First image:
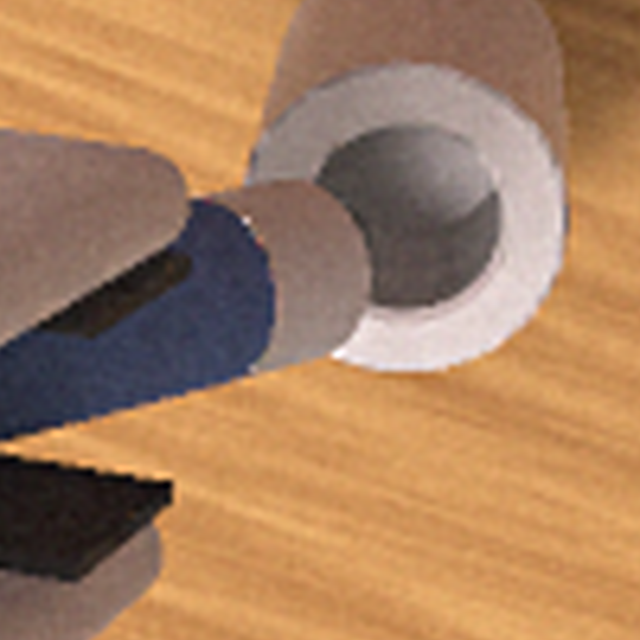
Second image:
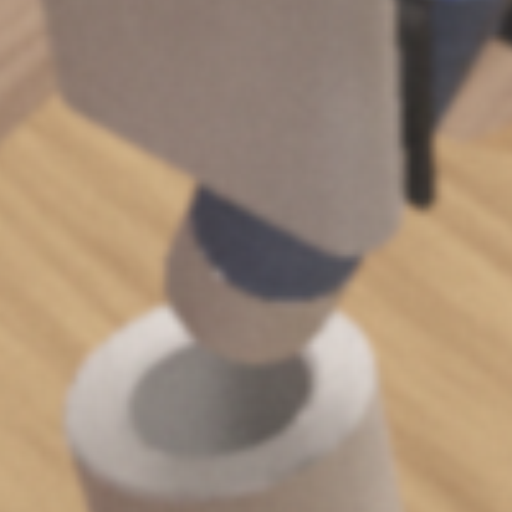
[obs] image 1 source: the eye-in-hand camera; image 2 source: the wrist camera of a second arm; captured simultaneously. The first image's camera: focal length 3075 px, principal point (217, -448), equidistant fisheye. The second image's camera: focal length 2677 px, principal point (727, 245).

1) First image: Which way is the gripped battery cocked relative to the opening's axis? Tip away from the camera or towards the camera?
away
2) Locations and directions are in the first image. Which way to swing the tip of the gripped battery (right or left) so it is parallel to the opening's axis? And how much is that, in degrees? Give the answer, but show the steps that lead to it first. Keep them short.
Tip at (299, 268)
10 mm back along its center line: (189, 294)
If it were straight, that would be at (285, 331)
The difference has a component of 102.4 px left
At about 18.5 px/mm, that's 102.4 / 18.5 = 5.5 mm
Its back end leans asin(5.5 / 10) = 33° that way, so its tip points right
Final answer: 33° left
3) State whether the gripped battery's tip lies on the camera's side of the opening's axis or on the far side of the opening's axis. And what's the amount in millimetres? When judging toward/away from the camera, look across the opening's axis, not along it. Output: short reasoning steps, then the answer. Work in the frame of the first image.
The first image: tip at (299, 268), opening at (403, 221)
The second image: tip at (248, 285), opening at (218, 387)
Let g be the gap along the axis, d the offset away from the first image's camera, and s the offset to the right in the first image
s ≈ -5.6 mm
In the first image it looks 3.3 mm out along the axis: 0.33 g + 0.94 d + 0.04 s = 3.3
In the second image it looks 5.5 mm out along the axis: 0.76 g + 0.38 d + 0.52 s = 5.5
Solving: g = 11.2 mm, d = -0.2 mm
Final answer: 0.2 mm to the camera's side
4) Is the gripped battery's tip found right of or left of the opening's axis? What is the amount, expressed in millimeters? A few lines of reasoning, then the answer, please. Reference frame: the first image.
Tip at (299, 268), opening at (403, 221)
Gap along the axis ≈ 11.1 mm
Pushed straight in, it lands at (312, 206)
Its miss has a component of 92.5 px left
Scale that way ≈ 16.57 px/mm
Offset = 92.5 / 16.57 = 5.6 mm
Final answer: 5.6 mm left
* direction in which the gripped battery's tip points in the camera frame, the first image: [0.62, 0.04, 0.79]
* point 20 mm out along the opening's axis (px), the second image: (156, 137)
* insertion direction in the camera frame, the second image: [0.06, 0.77, 0.63]
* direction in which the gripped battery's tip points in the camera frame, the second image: [-0.36, 0.43, 0.83]
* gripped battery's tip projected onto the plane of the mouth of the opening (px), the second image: (279, 420)
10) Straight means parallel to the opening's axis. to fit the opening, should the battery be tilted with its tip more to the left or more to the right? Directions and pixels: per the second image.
right
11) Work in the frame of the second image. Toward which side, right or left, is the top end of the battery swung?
right
